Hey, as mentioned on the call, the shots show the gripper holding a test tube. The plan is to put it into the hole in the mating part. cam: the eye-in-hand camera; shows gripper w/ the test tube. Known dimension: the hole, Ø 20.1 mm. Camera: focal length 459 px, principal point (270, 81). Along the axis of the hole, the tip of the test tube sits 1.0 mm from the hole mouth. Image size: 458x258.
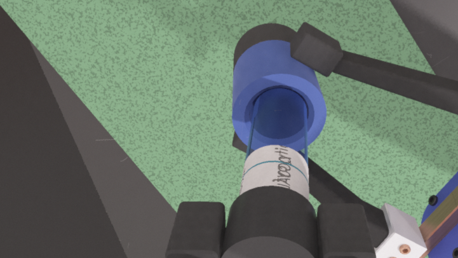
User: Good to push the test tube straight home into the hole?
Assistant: Not yet. Swing the test tube's back end 7° to the right, pivoting on its tip. Move the test tube 3 mm away from the viewer. Then push it straight in.
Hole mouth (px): (279, 116)
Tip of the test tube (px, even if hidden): (280, 109)
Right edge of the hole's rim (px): (309, 111)
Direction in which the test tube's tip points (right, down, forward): [0.06, -0.48, 0.88]
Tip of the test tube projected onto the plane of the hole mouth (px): (280, 108)
